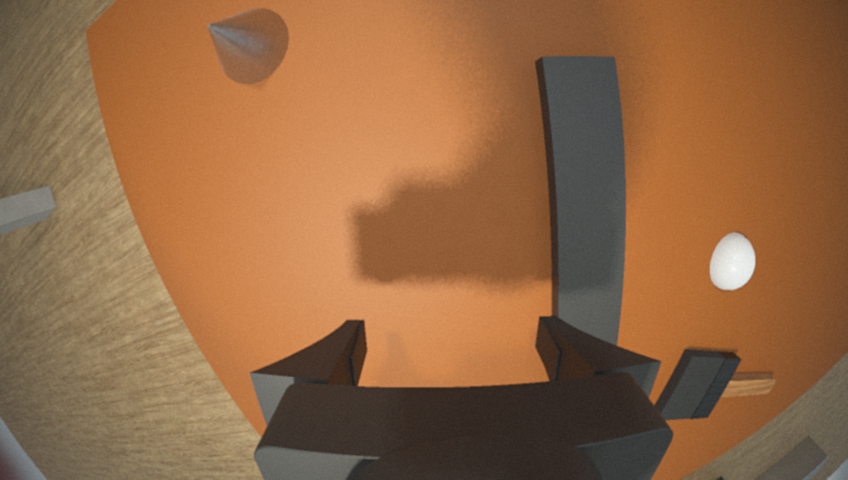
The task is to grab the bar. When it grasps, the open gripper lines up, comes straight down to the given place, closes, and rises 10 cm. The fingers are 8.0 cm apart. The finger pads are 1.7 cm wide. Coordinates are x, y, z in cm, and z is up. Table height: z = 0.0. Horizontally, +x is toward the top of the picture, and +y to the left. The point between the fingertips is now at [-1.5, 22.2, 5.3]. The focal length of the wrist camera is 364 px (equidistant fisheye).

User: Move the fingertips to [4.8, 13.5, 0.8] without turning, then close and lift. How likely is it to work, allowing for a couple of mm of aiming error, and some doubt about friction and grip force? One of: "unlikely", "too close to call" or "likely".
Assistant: likely

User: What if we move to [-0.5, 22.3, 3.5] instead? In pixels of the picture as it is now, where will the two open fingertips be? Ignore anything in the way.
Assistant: [369, 300] and [528, 297]

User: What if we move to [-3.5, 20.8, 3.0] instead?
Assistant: [400, 346] and [545, 341]

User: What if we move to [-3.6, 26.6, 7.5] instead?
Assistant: [270, 392] and [444, 400]
